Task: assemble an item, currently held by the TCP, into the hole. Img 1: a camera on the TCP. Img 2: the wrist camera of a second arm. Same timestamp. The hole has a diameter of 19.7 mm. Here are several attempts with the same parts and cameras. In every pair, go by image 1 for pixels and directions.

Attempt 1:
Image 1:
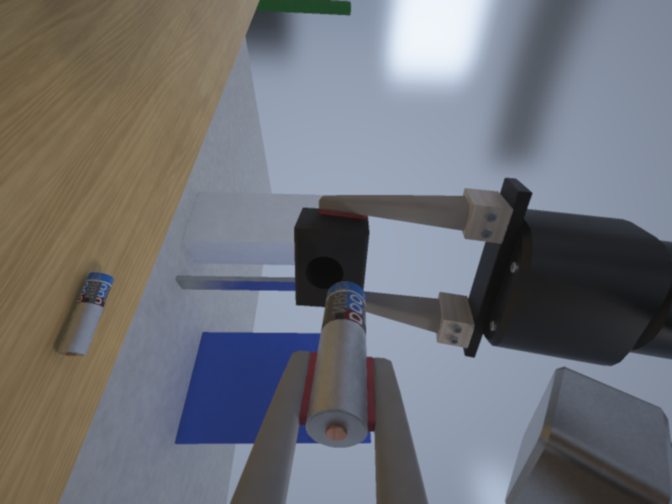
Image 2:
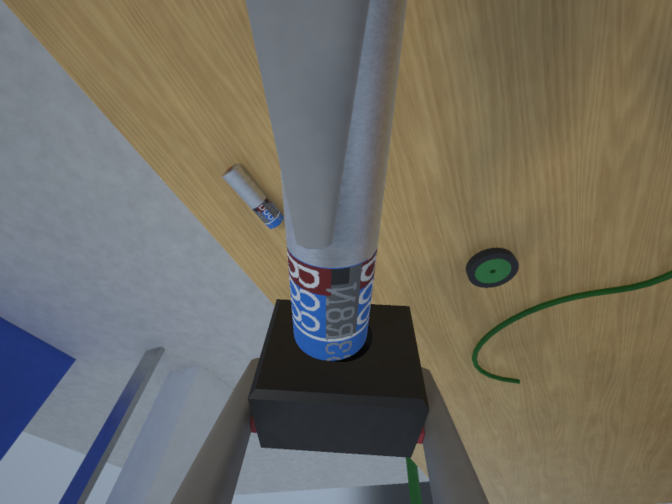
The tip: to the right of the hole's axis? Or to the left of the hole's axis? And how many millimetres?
12 mm right
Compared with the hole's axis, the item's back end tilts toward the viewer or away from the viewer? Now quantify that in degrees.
0.0 degrees
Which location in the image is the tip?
(346,297)
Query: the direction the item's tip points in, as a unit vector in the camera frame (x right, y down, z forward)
[0.07, -0.47, 0.88]
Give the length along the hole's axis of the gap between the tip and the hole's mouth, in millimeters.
16

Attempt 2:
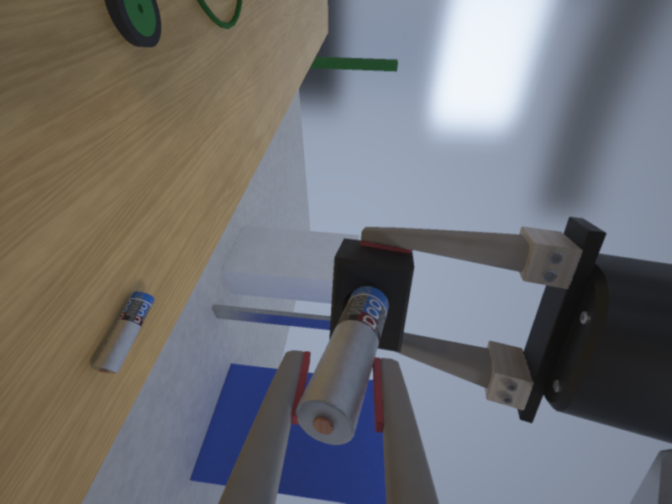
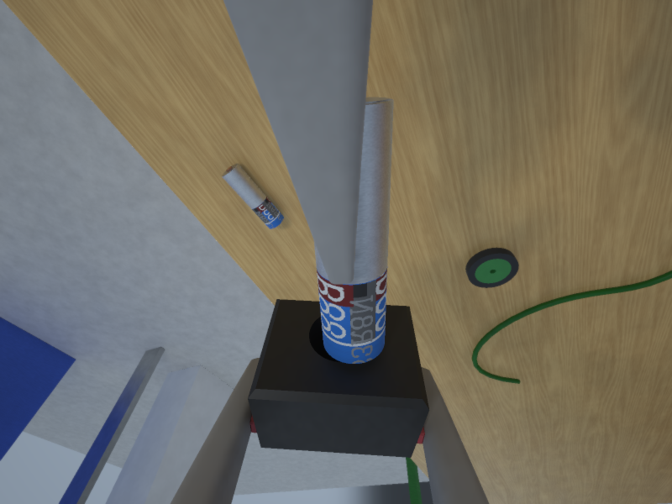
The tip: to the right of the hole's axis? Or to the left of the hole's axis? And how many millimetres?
3 mm right
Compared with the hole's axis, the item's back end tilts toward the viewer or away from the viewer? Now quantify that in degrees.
4.8 degrees away
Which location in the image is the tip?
(369,302)
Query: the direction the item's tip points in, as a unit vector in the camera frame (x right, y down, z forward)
[0.30, -0.40, 0.87]
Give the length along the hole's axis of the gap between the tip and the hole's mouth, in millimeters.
1
